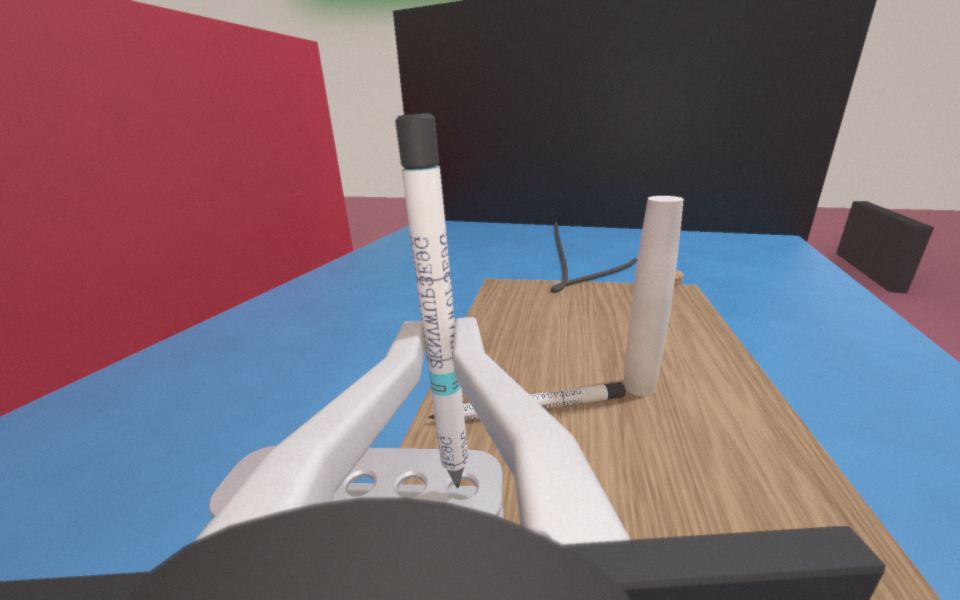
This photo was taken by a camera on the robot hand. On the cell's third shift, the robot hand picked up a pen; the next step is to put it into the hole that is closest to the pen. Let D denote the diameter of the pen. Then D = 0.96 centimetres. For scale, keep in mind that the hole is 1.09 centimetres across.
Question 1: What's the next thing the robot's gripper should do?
Shift the pen 1.6 mm right and 3.0 mm away from the camera. Then guide it straight in.
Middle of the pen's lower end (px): (457, 487)
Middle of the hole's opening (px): (462, 485)
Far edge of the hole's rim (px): (461, 474)
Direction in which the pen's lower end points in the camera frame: [0.06, 0.91, 0.40]
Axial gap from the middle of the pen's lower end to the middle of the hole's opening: 2.8 mm
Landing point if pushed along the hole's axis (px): (458, 492)
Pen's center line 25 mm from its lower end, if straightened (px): (453, 433)
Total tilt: 1 degree
